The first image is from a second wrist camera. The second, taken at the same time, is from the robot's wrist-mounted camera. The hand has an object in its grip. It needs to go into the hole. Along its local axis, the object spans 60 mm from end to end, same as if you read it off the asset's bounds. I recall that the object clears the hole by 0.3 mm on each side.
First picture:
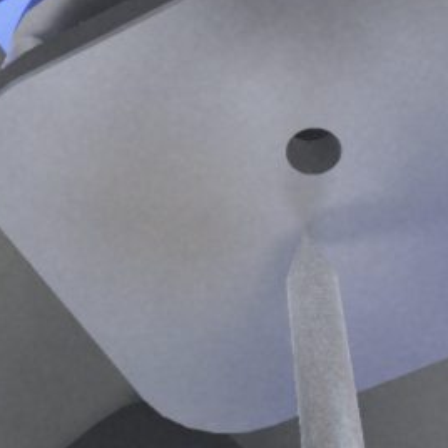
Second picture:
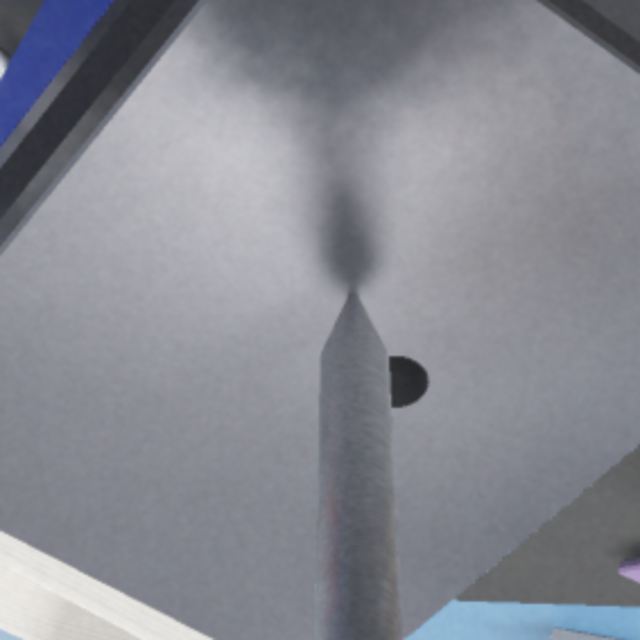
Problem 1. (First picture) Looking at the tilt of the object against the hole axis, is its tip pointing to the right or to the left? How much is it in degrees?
left, 2°
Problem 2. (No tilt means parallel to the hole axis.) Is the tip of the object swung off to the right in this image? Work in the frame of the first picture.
No.
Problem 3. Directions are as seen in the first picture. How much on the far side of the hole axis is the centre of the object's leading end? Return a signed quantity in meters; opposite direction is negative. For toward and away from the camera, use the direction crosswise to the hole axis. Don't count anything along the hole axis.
0.0101
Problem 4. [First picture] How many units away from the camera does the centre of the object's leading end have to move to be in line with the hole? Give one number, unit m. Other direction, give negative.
-0.0101
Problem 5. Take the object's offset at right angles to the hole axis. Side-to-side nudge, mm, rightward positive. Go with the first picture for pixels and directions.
1.6 mm
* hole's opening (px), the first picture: (313, 151)
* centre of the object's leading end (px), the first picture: (305, 232)
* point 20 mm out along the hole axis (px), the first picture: (326, 279)
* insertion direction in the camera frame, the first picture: [-0.02, -0.48, 0.87]
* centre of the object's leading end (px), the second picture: (353, 295)
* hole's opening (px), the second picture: (394, 382)
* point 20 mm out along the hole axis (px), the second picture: (415, 573)
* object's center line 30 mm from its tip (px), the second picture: (358, 600)
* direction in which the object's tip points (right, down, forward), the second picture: [0.06, -0.47, 0.88]
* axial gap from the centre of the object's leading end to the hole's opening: 0.0004 m
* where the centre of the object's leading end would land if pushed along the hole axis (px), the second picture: (353, 292)
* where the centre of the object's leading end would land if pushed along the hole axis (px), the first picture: (305, 230)
